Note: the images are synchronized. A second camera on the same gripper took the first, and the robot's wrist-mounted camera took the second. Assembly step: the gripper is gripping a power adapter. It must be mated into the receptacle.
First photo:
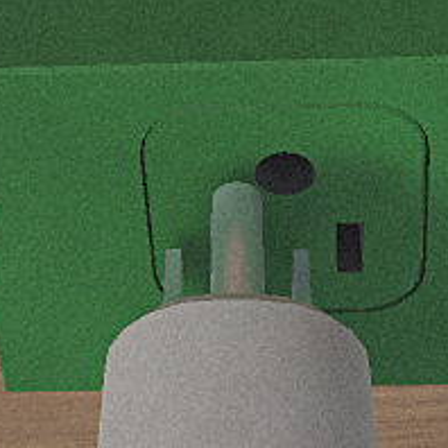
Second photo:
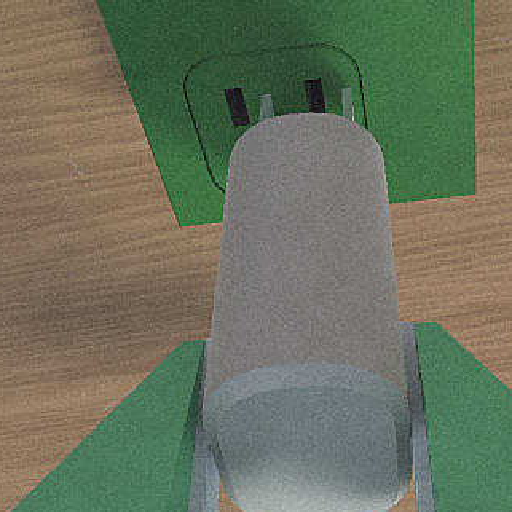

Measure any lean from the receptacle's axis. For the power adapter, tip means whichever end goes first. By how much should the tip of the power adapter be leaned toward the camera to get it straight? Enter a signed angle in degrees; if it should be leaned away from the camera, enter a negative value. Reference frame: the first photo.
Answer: -2°

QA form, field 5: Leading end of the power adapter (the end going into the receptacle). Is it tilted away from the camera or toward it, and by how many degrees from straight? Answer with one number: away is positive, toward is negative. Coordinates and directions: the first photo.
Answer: -2°

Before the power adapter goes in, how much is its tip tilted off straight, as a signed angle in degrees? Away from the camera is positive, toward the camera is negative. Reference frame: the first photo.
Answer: -2°

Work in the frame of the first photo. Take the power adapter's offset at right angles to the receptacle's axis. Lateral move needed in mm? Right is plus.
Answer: 5.0 mm

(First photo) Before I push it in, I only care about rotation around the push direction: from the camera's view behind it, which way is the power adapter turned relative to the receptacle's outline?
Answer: Clockwise
